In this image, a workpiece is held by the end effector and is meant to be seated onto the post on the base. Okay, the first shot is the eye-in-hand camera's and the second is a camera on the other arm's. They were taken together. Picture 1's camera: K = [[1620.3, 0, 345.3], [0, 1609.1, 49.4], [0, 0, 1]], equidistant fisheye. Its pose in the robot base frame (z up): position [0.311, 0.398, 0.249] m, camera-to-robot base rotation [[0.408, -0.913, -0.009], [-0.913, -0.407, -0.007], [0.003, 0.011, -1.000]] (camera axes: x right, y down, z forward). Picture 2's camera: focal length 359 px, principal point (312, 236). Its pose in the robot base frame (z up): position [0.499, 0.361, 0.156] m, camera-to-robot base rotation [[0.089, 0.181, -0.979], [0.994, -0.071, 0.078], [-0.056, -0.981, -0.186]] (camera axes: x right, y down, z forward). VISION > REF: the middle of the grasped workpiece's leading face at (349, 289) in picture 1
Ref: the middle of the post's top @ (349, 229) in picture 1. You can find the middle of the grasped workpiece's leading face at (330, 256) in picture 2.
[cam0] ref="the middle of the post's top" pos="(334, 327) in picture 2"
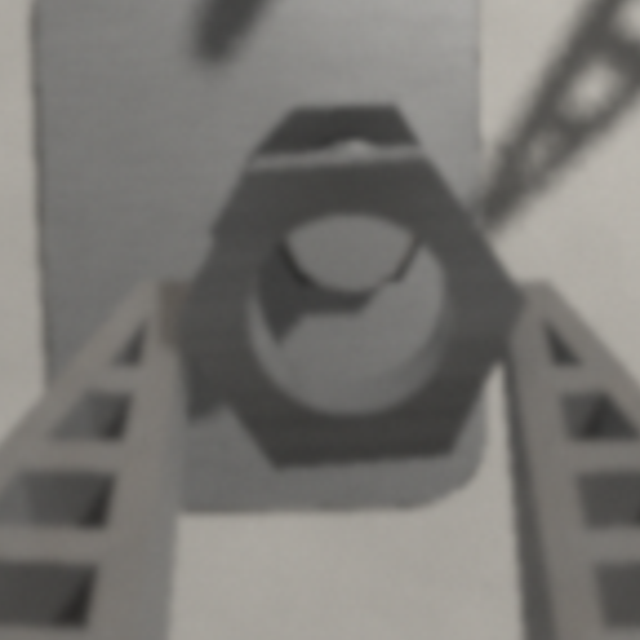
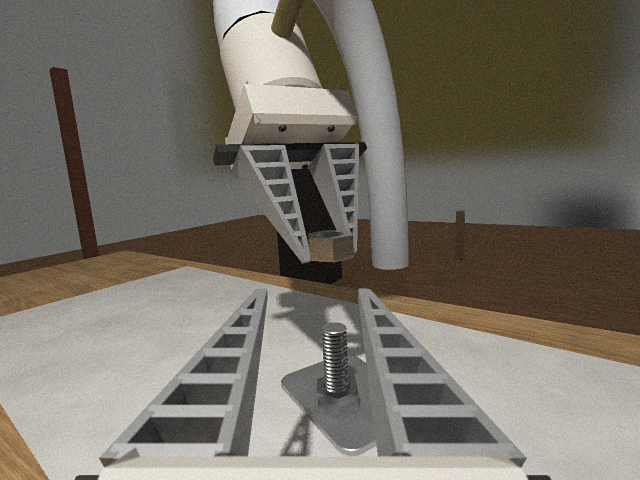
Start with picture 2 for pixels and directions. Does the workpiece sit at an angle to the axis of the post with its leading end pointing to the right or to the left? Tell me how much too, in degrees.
0 deg

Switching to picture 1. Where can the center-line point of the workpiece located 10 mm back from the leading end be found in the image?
(350, 308)

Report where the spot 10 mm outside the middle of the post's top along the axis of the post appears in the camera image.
(349, 239)

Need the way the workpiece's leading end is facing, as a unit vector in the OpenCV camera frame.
[0.00, -0.01, 1.00]

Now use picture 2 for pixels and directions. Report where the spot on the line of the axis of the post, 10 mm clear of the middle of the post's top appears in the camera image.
(333, 312)

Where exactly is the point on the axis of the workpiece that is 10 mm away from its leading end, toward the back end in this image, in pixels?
(330, 240)

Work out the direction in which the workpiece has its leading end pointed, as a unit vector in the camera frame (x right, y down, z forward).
[0.05, 0.98, 0.19]

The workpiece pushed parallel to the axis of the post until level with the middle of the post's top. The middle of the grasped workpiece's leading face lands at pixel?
(334, 327)

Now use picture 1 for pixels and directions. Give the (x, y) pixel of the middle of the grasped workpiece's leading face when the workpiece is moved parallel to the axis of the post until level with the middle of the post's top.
(347, 228)

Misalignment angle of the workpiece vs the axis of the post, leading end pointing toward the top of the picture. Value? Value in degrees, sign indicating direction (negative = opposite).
0
